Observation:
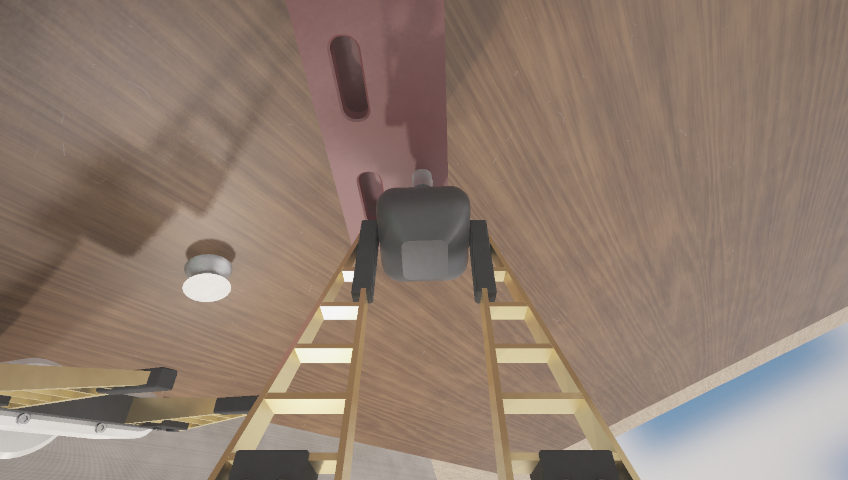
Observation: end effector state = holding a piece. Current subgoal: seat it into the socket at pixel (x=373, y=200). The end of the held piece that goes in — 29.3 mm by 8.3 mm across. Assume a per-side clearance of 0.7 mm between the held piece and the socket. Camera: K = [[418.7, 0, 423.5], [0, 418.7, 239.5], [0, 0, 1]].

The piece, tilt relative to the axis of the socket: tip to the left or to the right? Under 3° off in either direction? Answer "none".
none
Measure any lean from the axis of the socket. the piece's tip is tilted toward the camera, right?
no
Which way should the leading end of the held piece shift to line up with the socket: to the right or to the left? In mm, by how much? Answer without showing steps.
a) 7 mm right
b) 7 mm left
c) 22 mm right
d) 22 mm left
d
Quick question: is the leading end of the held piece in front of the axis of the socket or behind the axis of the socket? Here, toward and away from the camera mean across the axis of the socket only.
in front
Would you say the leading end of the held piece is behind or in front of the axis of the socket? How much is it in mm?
in front, 8 mm
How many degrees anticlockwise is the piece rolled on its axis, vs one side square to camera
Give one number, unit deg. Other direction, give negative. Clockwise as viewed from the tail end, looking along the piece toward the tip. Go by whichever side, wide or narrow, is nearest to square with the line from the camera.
0
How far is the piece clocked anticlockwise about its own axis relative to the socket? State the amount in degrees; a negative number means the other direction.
-2
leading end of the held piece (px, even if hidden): (422, 194)
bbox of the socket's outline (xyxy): [358, 173, 386, 224]
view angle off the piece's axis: 30°
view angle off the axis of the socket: 41°
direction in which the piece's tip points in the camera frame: [-0.02, -0.59, 0.81]
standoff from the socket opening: 3 mm
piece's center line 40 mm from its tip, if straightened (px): (422, 264)
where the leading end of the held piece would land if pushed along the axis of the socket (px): (422, 190)
